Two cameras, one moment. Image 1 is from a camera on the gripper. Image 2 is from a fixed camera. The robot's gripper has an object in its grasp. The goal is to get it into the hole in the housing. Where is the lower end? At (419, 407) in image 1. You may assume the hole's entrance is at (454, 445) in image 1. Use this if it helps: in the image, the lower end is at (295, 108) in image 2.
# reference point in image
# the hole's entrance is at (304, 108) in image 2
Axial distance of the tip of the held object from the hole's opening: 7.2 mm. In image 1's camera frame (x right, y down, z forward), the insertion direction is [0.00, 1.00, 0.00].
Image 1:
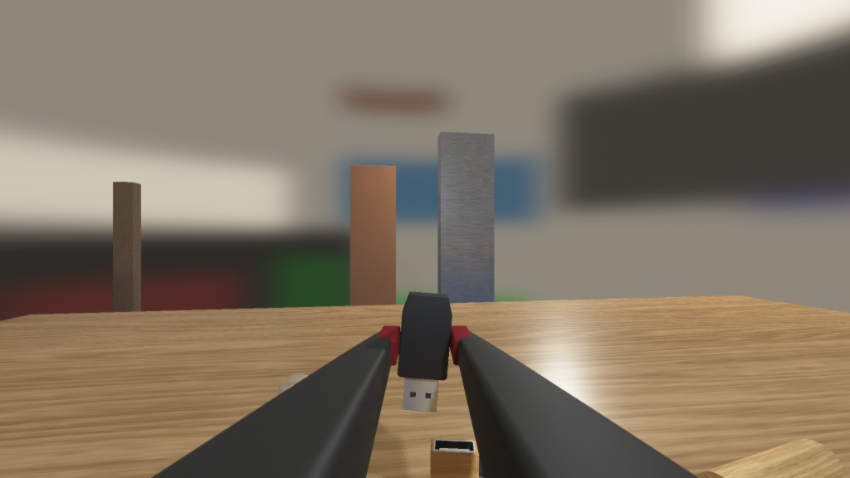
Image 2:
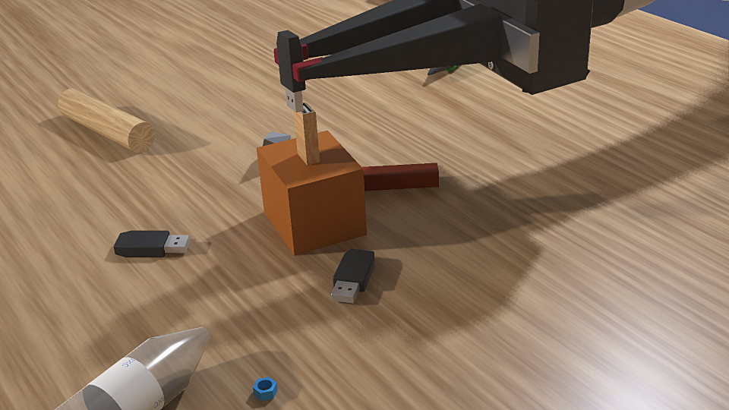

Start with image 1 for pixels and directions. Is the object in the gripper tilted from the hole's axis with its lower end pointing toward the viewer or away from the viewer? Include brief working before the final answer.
Lower end at (419, 407)
30 mm back along its center line: (426, 323)
If it were straight, that would be at (419, 322)
The difference has a component of 0.6 px toward the viewer
At about 0.74 px/mm, that's 0.6 / 0.74 = 0.8 mm
Its upper end leans asin(0.8 / 30) = 2° that way, so its lower end points away from the viewer
So: away

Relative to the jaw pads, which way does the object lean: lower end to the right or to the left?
left

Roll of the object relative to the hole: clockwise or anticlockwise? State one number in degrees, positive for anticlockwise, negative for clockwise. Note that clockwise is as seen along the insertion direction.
4

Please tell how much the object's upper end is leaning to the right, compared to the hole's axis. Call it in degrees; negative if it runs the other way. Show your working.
Lower end at (419, 407)
30 mm back along its center line: (426, 323)
If it were straight, that would be at (419, 322)
The difference has a component of 7.0 px to the right
At about 2.84 px/mm, that's 7.0 / 2.84 = 2.5 mm
Its upper end leans asin(2.5 / 30) = 5° that way, so its lower end points to the left
So: 5

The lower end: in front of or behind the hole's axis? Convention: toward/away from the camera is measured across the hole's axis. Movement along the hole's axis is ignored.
behind

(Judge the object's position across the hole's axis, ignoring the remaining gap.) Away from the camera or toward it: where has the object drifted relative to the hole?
Away from it
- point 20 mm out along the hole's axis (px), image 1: (454, 383)
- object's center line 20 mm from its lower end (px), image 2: (291, 72)
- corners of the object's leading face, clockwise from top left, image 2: (286, 106), (294, 104), (303, 111), (296, 112)
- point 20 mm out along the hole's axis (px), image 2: (301, 74)
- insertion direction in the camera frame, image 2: [0.05, 0.85, 0.53]
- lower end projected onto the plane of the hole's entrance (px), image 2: (296, 120)
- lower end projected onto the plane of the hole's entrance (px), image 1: (419, 428)

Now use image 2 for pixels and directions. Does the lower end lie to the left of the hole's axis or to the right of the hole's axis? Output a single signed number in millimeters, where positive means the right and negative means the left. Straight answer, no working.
-4.8

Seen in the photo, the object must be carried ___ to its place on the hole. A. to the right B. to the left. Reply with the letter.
A
